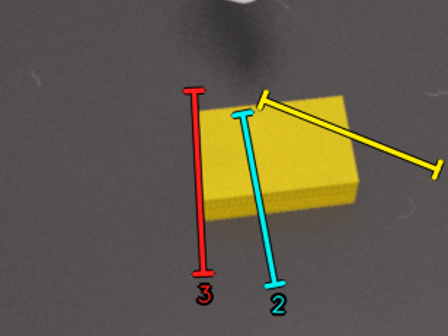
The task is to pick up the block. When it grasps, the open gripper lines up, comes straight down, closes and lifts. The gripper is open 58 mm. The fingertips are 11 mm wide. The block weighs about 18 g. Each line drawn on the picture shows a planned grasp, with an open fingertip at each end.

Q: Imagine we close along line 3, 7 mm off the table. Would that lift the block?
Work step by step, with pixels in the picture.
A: Open fingertips: (194, 90) and (203, 273)
Way in: clear.
The fingers overlap it by 9 mm from their tips.
Width at the pads: 27 mm
Once gripped, the pads press on it head-on.
Weight: about 18 g
Center of mass: (275, 157), 21 mm horizontally from the middle of where it's gripped
The pads can hold that.
Answer: Yes
